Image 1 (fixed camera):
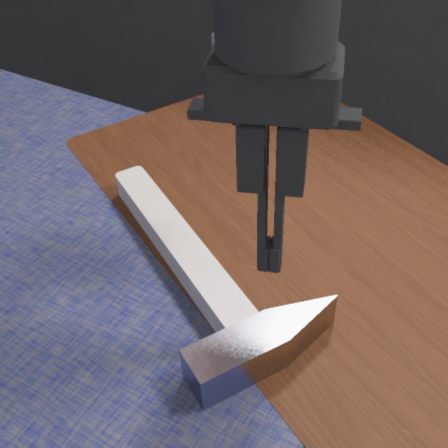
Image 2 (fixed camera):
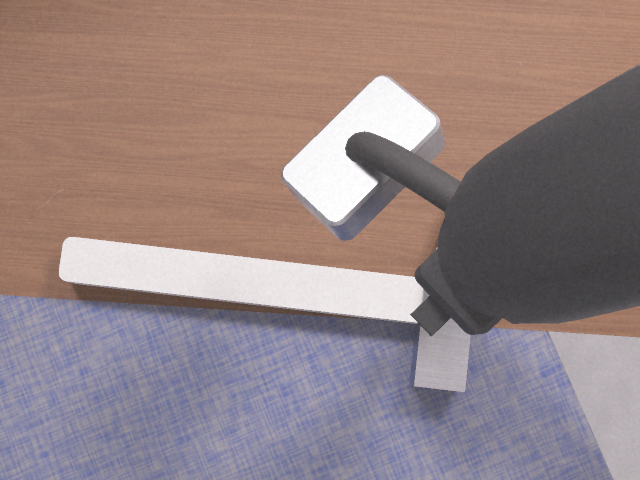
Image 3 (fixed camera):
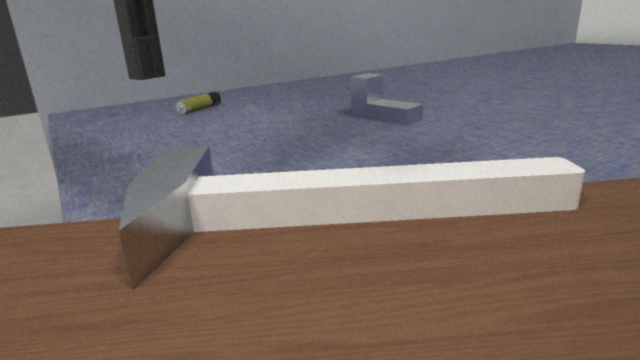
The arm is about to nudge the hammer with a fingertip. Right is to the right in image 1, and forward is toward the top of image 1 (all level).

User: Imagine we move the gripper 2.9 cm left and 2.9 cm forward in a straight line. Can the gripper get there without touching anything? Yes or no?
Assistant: Yes
